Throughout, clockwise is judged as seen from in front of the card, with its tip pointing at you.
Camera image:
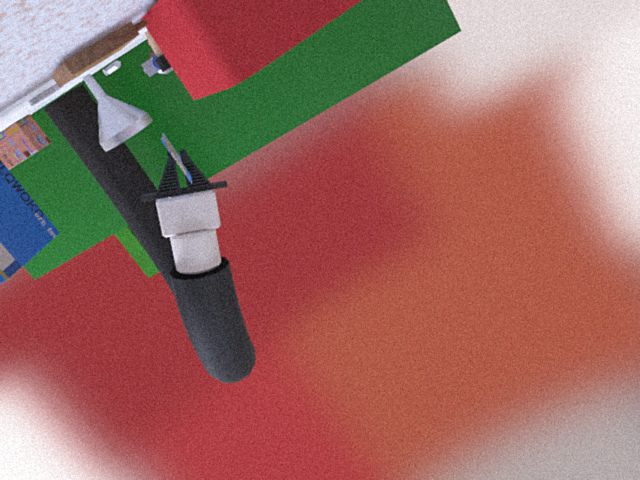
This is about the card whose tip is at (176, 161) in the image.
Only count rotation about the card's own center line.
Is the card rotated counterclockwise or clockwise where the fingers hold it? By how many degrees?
counterclockwise, 23.7 deg
